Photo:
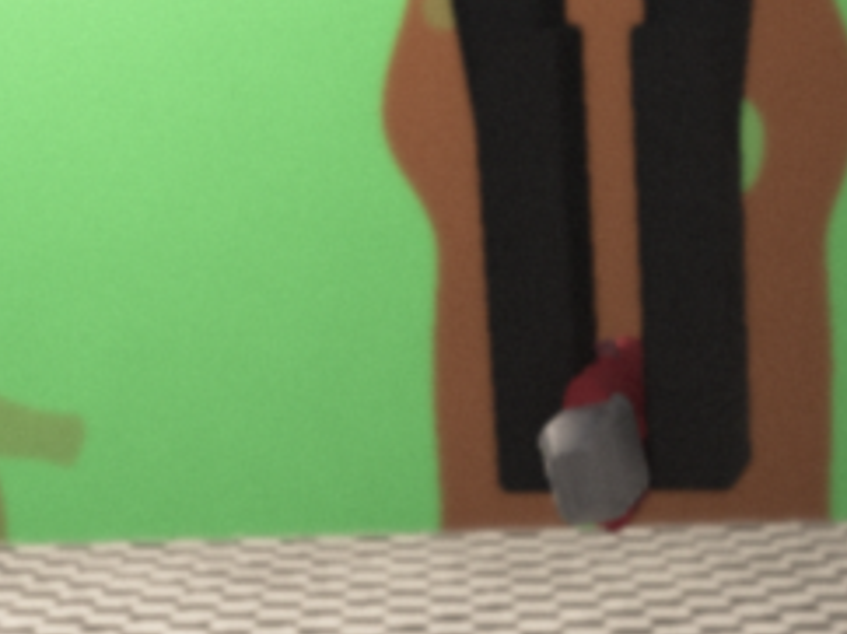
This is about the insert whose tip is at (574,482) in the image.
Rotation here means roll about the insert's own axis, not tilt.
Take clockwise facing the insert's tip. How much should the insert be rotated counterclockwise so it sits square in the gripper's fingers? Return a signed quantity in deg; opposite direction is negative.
-11.1
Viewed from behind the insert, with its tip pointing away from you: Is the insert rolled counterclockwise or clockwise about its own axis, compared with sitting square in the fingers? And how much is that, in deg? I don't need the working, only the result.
Clockwise, 11.1°
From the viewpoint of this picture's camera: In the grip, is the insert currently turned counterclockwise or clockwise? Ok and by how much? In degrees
Counterclockwise, 11.1°
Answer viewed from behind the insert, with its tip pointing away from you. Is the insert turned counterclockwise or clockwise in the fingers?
Clockwise
